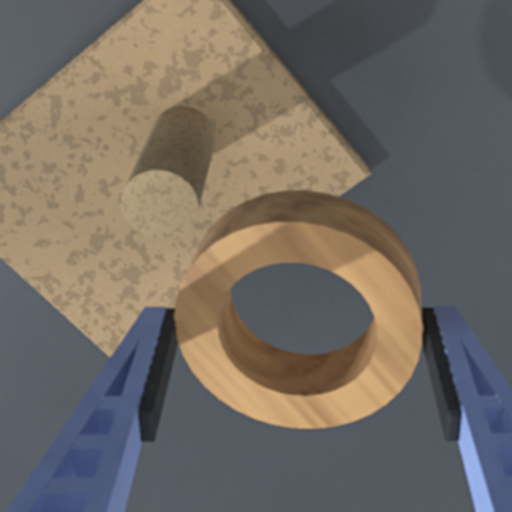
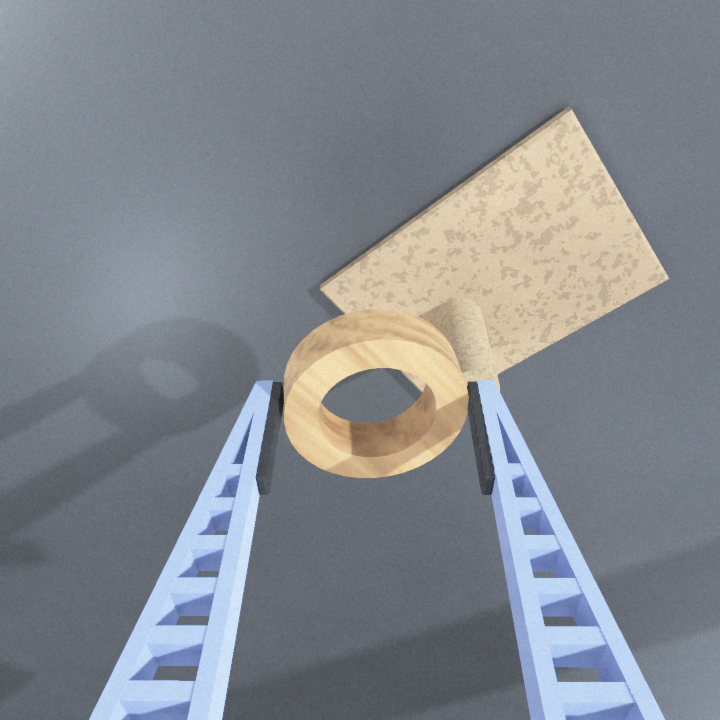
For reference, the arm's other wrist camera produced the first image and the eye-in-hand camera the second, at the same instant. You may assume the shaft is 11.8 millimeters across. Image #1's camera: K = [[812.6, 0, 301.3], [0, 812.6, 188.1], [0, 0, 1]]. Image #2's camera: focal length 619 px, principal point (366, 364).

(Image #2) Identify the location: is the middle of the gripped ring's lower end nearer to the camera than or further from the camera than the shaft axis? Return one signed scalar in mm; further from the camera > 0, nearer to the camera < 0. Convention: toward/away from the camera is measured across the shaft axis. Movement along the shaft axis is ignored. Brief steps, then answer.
Image #2: leading end at (371, 381), shaft at (472, 391)
Image #1: leading end at (304, 293), shaft at (159, 205)
Let g be the gap along the axis, d the offset away from image #2's camera, and s the offset to the right in image #2
s ≈ -20.6 mm
In image #2 it looks -5.5 mm out along the axis: 0.67 g + 0.74 d + 0.08 s = -5.5
In image #1 it looks 5.5 mm out along the axis: 0.47 g - 0.78 d + 0.42 s = 5.5
Solving: g = 8.6 mm, d = -13.0 mm
Final answer: -13.0

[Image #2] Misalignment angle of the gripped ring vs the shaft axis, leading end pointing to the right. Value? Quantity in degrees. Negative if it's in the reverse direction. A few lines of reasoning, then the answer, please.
Leading end at (371, 381)
10 mm back along its center line: (377, 416)
If it were straight, that would be at (371, 416)
The difference has a component of 6.3 px to the right
At about 5.4 px/mm, that's 6.3 / 5.4 = 1.2 mm
Its tail end leans asin(1.2 / 10) = 7° that way, so its leading end points to the left
Final answer: -7

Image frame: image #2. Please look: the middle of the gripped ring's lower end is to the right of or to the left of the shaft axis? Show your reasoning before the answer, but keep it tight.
Leading end at (371, 381), shaft at (472, 391)
Gap along the axis ≈ 8.7 mm
Pushed straight on, it lands at (371, 354)
Its miss has a component of 97.1 px to the left
Scale that way ≈ 4.72 px/mm
Offset = 97.1 / 4.72 = 20.6 mm
Final answer: left
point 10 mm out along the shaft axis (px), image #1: (148, 237)
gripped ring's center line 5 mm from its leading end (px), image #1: (300, 312)
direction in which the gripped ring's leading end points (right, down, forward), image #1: [0.11, -0.43, 0.89]
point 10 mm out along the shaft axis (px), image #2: (478, 423)
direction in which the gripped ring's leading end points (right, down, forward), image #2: [-0.11, -0.61, 0.78]
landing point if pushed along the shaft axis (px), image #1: (304, 263)

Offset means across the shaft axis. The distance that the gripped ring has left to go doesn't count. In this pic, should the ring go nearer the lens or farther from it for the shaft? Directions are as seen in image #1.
Nearer

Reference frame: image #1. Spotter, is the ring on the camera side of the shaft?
No

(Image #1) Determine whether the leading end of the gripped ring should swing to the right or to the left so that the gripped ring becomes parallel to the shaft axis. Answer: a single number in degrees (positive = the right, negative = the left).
-7
